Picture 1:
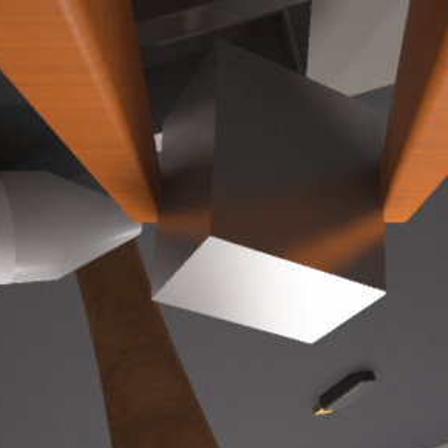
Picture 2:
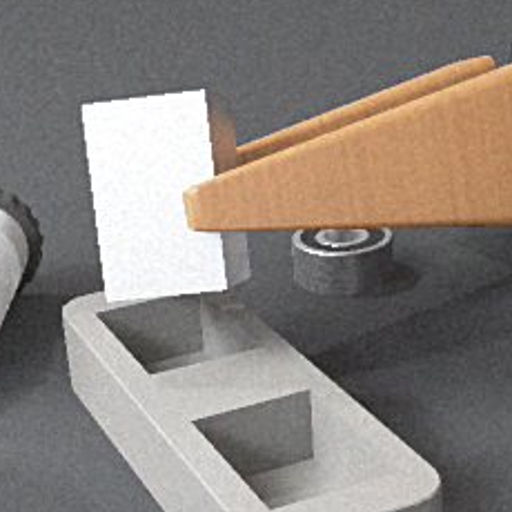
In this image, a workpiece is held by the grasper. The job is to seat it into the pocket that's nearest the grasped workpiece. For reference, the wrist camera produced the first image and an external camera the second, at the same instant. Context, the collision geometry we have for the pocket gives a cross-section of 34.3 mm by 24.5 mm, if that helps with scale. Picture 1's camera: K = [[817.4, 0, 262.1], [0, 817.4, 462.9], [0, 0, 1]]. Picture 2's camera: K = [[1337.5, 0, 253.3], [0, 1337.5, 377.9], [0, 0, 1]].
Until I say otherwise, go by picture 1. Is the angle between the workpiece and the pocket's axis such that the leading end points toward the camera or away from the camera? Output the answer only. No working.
away
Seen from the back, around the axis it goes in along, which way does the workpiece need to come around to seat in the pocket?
Counterclockwise
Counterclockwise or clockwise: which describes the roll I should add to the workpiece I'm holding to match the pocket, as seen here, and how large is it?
Counterclockwise, 31°.
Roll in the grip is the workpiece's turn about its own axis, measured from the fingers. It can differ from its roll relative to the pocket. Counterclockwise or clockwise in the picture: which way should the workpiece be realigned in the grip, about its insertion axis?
counterclockwise
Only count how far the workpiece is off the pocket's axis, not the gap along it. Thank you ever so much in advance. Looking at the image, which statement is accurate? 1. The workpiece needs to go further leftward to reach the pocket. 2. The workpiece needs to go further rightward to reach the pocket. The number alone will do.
1
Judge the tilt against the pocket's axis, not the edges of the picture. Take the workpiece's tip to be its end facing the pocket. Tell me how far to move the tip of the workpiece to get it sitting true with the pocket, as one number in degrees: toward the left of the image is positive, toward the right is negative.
18°
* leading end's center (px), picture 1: (270, 116)
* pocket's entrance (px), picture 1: (221, 74)
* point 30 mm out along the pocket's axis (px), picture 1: (270, 213)
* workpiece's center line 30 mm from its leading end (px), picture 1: (267, 260)
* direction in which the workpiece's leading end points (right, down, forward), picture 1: [0.02, -0.96, 0.29]
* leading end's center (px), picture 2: (182, 288)
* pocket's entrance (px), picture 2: (175, 329)
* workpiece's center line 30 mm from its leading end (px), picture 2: (164, 138)
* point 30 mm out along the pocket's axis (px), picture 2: (162, 193)
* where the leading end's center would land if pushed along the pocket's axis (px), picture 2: (187, 339)
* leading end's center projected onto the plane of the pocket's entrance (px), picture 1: (252, 64)
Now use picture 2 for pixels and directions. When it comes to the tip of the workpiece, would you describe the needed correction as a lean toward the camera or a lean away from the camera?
Away
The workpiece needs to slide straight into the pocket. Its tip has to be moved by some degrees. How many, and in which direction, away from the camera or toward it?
20 degrees, away from the camera.
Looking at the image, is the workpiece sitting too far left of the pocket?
No
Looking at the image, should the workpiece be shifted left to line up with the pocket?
Yes
